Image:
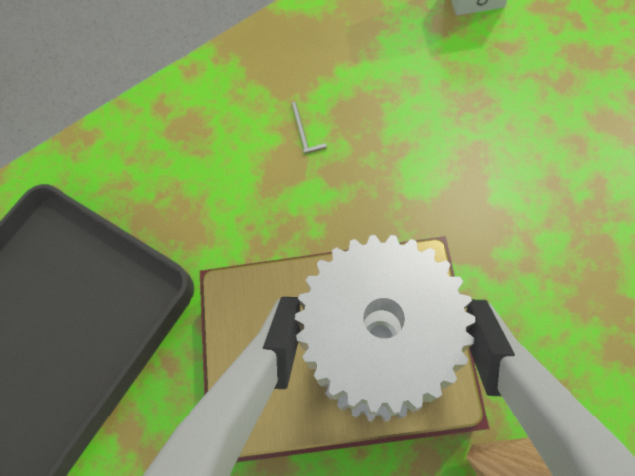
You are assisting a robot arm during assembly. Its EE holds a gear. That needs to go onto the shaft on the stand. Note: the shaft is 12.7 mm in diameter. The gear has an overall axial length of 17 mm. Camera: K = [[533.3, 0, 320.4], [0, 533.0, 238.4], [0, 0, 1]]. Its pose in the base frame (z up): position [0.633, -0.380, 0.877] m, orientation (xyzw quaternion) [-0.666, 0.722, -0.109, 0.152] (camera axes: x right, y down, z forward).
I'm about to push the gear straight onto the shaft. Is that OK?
Yes. It's lined up and straight, so push it straight on.

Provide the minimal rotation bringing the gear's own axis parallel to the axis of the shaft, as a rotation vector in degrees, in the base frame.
[0, 0, 0]

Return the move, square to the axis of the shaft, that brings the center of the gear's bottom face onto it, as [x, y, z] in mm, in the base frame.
[0.0, 0.0, 0.0]

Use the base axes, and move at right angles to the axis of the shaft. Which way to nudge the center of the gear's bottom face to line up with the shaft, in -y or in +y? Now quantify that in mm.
0 mm
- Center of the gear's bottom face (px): x=381, y=329
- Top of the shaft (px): x=380, y=336
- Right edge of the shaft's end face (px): x=392, y=336
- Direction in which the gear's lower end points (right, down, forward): [0.07, 0.36, 0.93]

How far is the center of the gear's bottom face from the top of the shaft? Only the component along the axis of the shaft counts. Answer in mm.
Can't tell exactly from nearly end-on: roughly 11 to 32 mm. A look from the side would help.
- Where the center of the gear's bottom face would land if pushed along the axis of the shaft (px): x=380, y=336
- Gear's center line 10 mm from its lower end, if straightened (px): x=382, y=323
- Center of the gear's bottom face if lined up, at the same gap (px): x=381, y=329
